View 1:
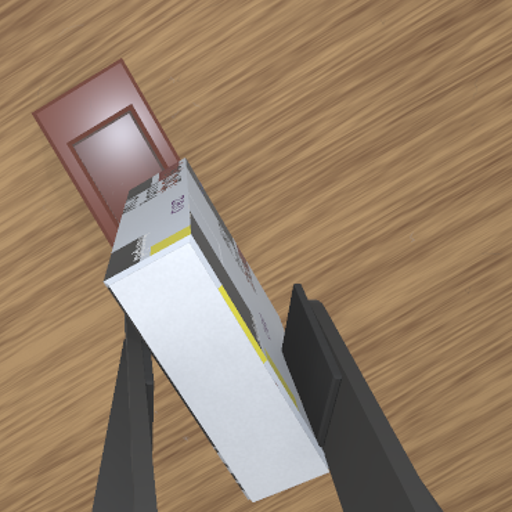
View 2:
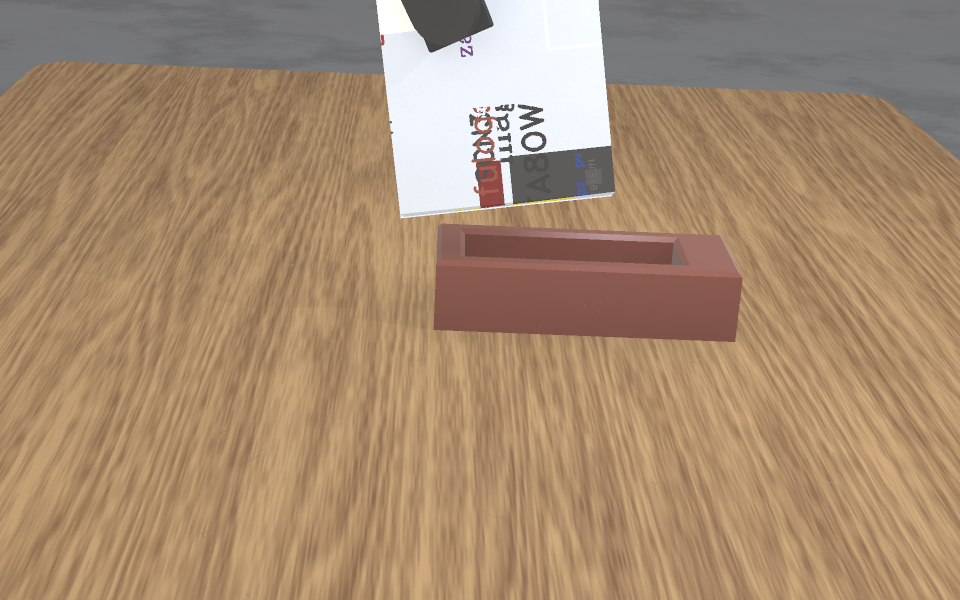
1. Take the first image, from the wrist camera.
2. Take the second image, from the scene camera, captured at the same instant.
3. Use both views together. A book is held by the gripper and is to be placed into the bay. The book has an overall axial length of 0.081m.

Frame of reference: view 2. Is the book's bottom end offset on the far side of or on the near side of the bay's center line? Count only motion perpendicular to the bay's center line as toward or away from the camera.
Near side

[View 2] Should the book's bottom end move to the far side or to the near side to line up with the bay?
Far side

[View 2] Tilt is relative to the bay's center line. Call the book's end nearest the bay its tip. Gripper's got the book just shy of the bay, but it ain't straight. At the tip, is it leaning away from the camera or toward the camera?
Toward

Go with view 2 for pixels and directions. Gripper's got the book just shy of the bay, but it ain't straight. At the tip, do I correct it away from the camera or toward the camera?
Away

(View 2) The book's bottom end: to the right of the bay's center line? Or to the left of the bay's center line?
Left

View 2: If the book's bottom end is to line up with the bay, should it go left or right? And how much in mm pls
21 mm right

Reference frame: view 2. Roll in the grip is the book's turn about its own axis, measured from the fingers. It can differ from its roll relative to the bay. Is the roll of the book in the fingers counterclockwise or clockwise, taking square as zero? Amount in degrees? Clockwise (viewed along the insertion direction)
30° counterclockwise

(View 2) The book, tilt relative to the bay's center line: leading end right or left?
Right
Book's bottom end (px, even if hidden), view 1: (205, 253)
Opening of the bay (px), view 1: (148, 208)
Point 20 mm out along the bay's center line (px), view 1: (153, 211)
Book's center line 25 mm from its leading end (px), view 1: (209, 282)
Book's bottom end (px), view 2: (506, 204)
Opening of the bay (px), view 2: (572, 246)
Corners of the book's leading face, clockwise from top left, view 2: (404, 211), (607, 190), (613, 195), (402, 218)
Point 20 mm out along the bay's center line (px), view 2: (576, 186)
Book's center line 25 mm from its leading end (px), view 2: (498, 123)
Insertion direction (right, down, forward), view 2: [-0.05, 0.93, 0.36]
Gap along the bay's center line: 16 mm
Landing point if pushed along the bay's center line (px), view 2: (504, 252)
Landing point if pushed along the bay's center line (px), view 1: (199, 248)

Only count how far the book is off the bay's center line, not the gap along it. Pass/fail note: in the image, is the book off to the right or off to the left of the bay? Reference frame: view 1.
Off to the right

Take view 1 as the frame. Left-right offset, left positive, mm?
-19 mm

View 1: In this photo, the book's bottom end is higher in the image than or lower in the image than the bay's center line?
Lower

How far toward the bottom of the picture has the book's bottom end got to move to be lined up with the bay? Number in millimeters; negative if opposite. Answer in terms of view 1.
-15
